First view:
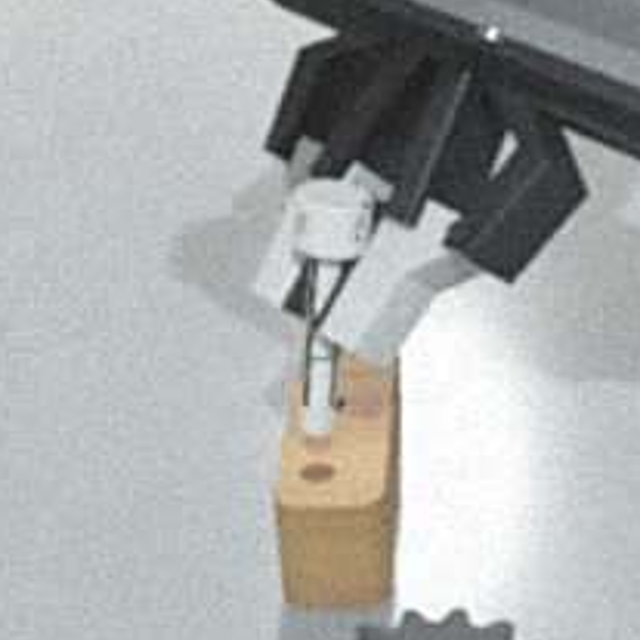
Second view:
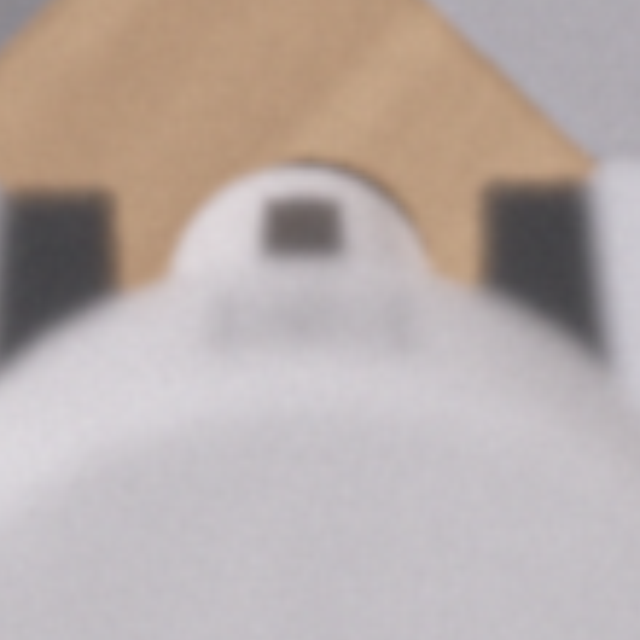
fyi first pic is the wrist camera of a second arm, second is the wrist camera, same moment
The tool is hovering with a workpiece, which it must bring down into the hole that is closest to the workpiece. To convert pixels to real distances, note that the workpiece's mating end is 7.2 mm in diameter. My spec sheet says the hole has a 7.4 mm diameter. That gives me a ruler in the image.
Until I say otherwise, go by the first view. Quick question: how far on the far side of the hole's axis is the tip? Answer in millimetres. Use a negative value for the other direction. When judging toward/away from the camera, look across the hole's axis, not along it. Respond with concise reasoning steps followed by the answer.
Tip at [317, 425], hole at [318, 472]
Gap along the axis ≈ 12.4 mm
Pushed straight in, it lands at [321, 475]
Its miss has a component of 2.9 px to the near side
Scale that way ≈ 2.68 px/mm
Offset = 2.9 / 2.68 = 1.1 mm
Final answer: -1.1
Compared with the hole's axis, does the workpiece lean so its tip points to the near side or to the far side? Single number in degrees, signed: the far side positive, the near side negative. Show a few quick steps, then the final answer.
If it were straight, the workpiece would be seen about 57° from end-on
It's seen about 58° from end-on
Its rear end leans 58 - 57 = 1° to the far side, so its tip points to the near side
Final answer: -1
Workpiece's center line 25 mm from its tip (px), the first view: [324, 317]
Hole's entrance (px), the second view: [311, 279]
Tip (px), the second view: [300, 296]
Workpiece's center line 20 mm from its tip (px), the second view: [302, 442]
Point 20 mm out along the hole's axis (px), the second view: [371, 313]
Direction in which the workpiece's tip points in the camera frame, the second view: [-0.03, -0.07, 1.00]
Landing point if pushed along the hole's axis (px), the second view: [270, 277]
